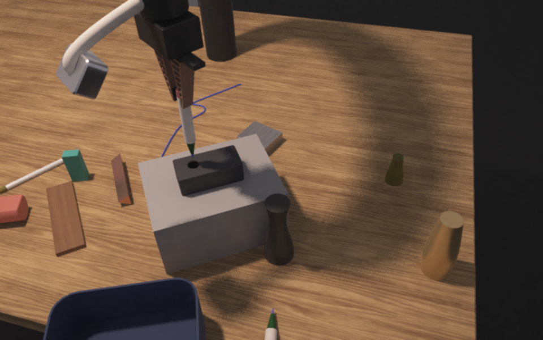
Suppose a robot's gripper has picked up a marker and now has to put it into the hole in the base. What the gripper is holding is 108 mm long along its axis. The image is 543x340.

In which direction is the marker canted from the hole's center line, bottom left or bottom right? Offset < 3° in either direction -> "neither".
neither
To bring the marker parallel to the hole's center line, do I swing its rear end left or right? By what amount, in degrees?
1° left
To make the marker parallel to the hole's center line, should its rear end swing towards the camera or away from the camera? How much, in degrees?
2° away
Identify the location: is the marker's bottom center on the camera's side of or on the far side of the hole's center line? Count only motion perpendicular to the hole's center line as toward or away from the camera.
Far side
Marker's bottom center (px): (193, 157)
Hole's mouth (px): (193, 164)
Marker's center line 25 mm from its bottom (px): (190, 143)
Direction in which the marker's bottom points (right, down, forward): [0.00, 0.71, 0.71]
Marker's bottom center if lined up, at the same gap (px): (192, 159)
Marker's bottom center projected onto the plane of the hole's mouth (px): (194, 162)
